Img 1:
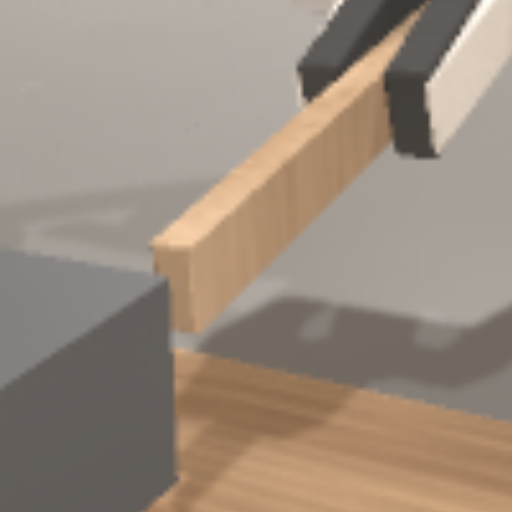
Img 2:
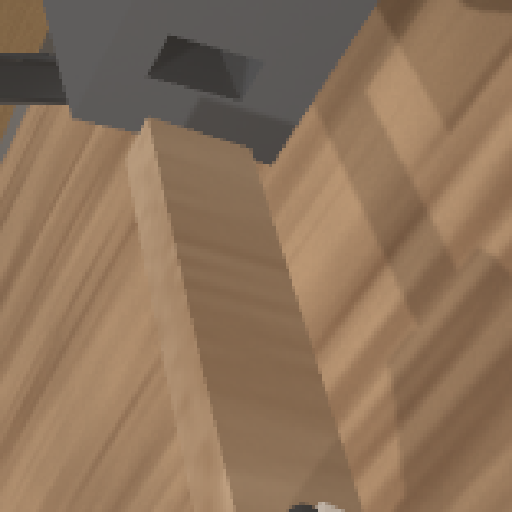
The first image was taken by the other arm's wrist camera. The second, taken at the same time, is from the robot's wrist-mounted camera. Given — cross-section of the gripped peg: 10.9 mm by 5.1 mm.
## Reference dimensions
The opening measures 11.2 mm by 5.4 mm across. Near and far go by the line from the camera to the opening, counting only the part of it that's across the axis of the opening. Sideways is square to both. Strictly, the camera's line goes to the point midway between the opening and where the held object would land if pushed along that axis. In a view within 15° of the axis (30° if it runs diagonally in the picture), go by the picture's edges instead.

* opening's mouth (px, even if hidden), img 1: (97, 356)
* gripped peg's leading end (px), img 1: (174, 290)
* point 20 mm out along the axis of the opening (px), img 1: (190, 292)
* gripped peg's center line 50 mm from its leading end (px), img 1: (352, 123)
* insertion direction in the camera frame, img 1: [-0.60, 0.43, -0.68]
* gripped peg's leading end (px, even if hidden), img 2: (187, 151)
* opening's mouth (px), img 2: (206, 68)
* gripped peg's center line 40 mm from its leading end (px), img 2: (263, 453)
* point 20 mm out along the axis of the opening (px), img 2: (253, 190)
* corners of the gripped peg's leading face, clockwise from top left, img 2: (149, 119), (244, 148), (224, 181), (130, 154)
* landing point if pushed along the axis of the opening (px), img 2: (162, 80)
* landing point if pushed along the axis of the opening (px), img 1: (115, 329)
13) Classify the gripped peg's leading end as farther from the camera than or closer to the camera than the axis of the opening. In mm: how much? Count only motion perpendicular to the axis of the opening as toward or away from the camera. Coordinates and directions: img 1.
closer, 4 mm
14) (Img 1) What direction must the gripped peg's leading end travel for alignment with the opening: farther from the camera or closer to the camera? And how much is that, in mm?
farther, 4 mm
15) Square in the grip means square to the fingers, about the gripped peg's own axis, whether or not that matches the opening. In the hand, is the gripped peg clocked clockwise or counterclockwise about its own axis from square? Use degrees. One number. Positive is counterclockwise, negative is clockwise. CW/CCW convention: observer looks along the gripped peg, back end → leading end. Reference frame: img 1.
0.1
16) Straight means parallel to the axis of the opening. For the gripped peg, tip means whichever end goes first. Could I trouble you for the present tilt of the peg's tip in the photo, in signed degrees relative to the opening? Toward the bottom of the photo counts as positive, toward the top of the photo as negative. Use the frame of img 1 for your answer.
+5.8°
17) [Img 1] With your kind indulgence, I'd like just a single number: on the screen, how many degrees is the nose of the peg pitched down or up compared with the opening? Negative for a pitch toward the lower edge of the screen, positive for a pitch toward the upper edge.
-5.8°
